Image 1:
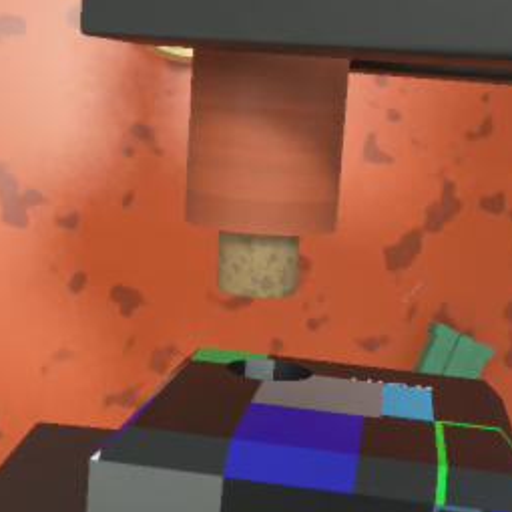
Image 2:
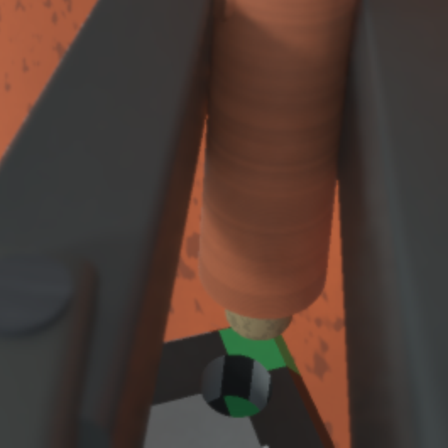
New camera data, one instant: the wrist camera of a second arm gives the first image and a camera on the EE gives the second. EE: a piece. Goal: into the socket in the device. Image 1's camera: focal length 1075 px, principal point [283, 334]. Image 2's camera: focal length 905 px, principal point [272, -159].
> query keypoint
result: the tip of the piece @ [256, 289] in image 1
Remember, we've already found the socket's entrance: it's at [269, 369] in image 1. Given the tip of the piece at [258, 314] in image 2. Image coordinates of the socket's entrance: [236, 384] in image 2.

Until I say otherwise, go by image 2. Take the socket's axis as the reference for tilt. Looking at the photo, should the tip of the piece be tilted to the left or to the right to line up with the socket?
To the left.
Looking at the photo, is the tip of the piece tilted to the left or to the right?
To the right.
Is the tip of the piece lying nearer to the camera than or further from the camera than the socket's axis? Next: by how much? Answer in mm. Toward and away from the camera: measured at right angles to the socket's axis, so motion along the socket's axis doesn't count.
3.0 mm further
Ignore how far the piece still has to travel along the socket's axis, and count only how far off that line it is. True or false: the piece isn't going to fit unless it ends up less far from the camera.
True
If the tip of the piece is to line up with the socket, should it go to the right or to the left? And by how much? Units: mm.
1.4 mm left
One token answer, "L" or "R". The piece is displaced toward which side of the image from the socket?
R
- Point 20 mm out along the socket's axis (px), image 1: [291, 137]
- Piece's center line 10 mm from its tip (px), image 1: [263, 176]
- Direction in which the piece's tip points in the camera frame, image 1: [-0.07, 0.97, 0.23]
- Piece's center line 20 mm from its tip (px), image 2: [272, 151]
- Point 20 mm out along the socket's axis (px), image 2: [255, 225]
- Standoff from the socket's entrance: 6.4 mm
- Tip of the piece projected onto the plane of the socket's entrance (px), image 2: [252, 362]
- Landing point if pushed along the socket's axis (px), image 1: [249, 360]
